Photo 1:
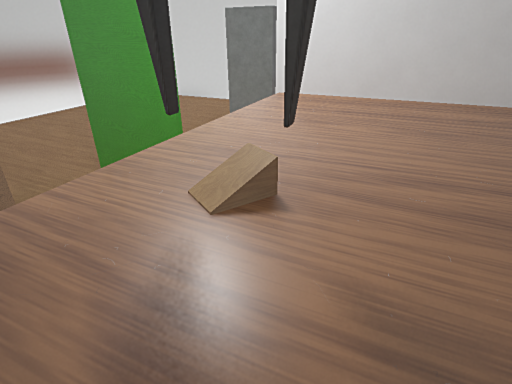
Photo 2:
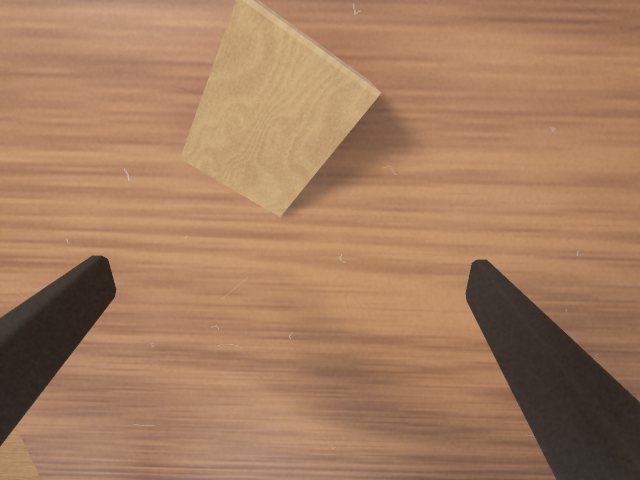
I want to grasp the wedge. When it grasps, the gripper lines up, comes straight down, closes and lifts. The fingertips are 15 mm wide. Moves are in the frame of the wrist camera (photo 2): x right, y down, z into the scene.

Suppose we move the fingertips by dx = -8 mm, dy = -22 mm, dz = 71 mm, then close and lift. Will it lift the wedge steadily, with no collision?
No

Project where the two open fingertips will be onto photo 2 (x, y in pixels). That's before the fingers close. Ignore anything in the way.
(170, 216) and (396, 218)
